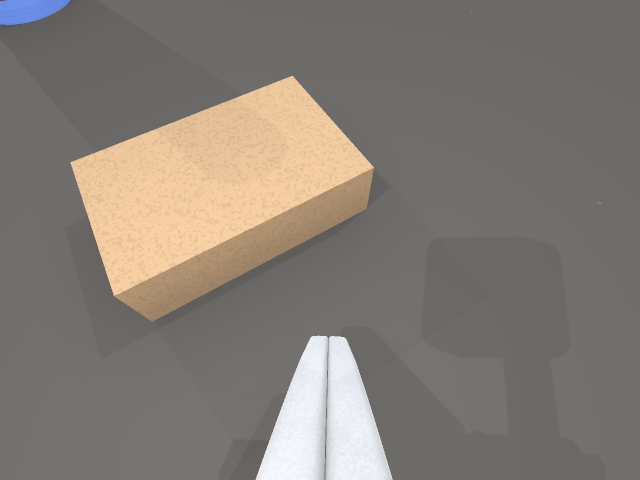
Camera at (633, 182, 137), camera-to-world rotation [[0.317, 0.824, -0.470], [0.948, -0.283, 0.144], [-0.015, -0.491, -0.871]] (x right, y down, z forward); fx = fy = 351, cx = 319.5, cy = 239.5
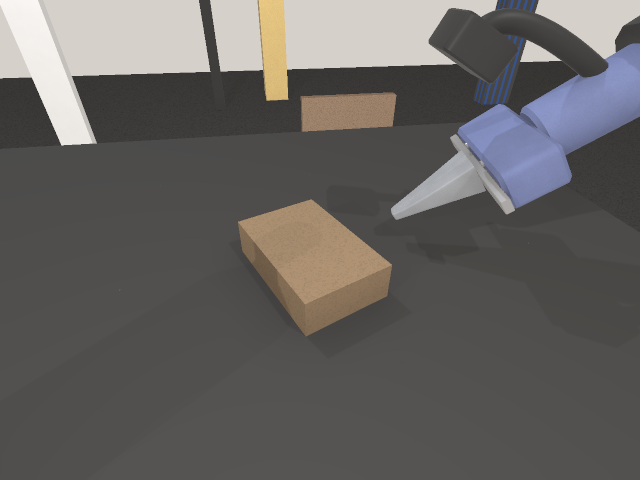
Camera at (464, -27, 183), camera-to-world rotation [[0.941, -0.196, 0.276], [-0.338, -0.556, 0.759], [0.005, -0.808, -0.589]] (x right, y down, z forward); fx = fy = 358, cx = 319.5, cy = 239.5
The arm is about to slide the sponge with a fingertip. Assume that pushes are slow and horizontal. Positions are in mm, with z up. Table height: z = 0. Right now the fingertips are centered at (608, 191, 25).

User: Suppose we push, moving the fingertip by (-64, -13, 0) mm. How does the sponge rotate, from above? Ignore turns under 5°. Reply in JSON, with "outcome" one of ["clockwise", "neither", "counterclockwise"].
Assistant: {"outcome": "neither"}
